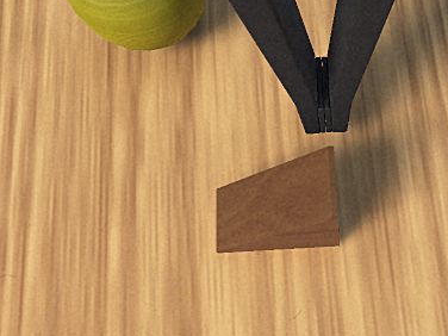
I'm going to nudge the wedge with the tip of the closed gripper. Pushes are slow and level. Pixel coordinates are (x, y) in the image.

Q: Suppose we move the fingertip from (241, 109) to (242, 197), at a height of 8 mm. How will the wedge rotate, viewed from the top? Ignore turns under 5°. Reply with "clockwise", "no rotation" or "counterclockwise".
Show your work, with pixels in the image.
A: In the image, it goes mostly down.
The center of mass is at (291, 207). Projected to the push's height, it's at (293, 211).
The push's line passes left of the center of mass.
Pushing down, left of the center of mass, turns it counterclockwise.
Answer: counterclockwise
